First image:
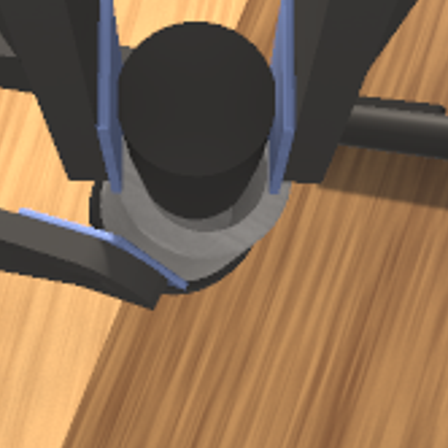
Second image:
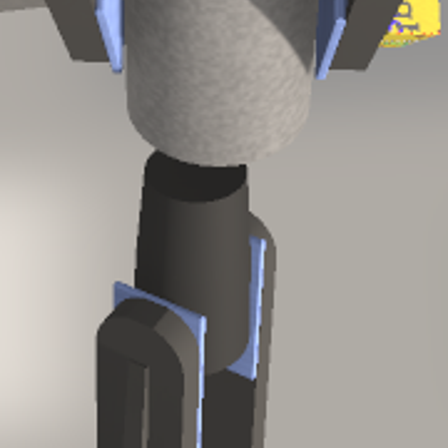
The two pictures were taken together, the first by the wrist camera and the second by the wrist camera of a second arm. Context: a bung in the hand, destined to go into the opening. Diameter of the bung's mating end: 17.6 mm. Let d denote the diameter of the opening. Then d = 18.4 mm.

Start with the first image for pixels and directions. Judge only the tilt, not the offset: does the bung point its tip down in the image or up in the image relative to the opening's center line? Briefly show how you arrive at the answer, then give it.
Tip at [195, 165]
30 mm back along its center line: [196, 104]
If it were straight, that would be at [229, 119]
The difference has a component of 15.4 px up in the image
At about 8.35 px/mm, that's 15.4 / 8.35 = 1.8 mm
Its back end leans asin(1.8 / 30) = 3° that way, so its tip points down in the image
Final answer: Down

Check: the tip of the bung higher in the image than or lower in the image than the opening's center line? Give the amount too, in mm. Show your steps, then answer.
Tip at [195, 165], opening at [205, 169]
Gap along the axis ≈ 12.1 mm
Pushed straight in, it lands at [184, 180]
Its miss has a component of 11.6 px down in the image
Scale that way ≈ 6.79 px/mm
Offset = 11.6 / 6.79 = 1.7 mm
Final answer: 1.7 mm lower

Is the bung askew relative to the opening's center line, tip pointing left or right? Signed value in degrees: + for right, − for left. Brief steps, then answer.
Tip at [195, 165]
30 mm back along its center line: [196, 104]
If it were straight, that would be at [229, 119]
The difference has a component of 32.8 px left
At about 8.47 px/mm, that's 32.8 / 8.47 = 3.9 mm
Its back end leans asin(3.9 / 30) = 7° that way, so its tip points right
Final answer: +7

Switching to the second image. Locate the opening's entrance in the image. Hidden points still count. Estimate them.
[218, 101]

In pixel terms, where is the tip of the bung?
[196, 169]

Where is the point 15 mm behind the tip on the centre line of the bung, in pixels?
[193, 247]

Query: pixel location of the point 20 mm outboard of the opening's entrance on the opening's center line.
[214, 197]

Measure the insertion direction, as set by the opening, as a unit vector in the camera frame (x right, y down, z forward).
[0.03, -0.77, -0.63]

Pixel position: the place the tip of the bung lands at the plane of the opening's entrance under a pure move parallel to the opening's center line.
[197, 110]

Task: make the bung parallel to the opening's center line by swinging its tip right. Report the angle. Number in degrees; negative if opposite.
0

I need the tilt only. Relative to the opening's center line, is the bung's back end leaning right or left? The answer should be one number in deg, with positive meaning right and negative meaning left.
0
